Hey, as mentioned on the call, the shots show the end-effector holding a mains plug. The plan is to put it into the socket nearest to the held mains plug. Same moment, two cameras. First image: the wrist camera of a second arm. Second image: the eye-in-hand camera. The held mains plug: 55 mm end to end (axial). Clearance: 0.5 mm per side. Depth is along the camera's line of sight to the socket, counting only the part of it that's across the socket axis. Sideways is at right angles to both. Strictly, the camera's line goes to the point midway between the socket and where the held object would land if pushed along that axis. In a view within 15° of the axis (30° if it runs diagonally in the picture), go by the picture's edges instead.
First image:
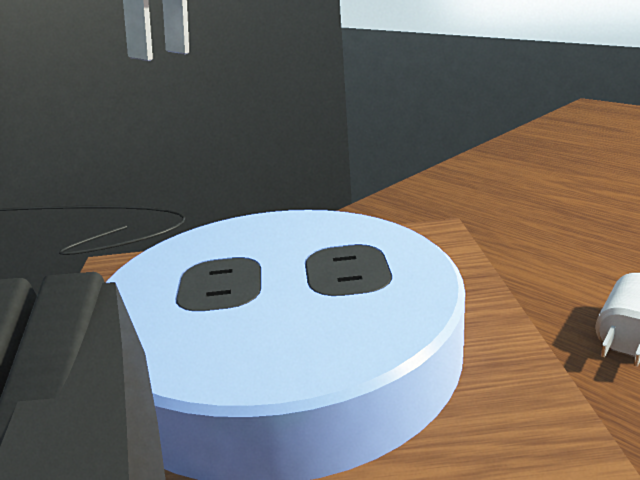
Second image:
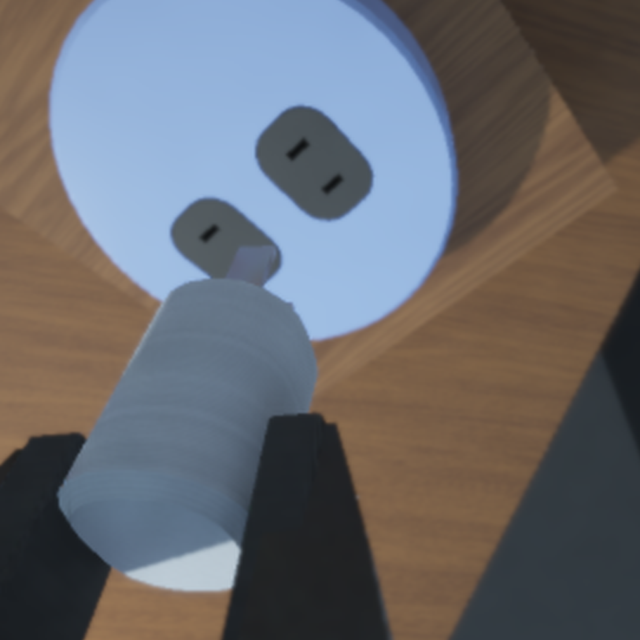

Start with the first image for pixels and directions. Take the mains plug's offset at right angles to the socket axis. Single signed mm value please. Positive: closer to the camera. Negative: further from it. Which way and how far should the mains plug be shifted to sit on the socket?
-5.7
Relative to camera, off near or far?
Near
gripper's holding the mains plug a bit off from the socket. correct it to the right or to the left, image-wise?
to the right
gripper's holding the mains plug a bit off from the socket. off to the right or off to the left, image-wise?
to the left
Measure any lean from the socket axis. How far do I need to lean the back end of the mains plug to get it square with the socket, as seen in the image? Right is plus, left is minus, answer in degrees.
-7°
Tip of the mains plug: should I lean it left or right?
Right.
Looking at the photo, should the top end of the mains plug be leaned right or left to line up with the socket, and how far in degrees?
Left, 7°
